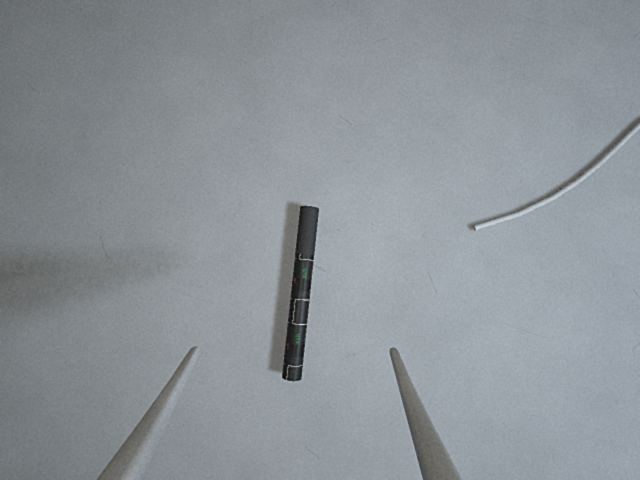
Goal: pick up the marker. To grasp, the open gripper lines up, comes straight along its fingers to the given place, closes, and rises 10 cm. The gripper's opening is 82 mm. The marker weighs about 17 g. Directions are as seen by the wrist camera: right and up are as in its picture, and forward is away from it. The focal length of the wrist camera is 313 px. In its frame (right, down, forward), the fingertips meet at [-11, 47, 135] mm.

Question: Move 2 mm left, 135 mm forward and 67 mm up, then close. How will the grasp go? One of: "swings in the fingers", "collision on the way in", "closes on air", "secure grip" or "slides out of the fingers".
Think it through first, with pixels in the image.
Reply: Open fingertips: [256, 216] and [352, 217]
Their height above the table: 4 mm
Way in: clear.
The fingers overlap it by 15 mm from their tips.
Width at the pads: 16 mm
Once gripped, the pads press on it head-on.
Weight: about 17 g
Center of mass: [300, 290]
The pads can hold that.
Answer: secure grip
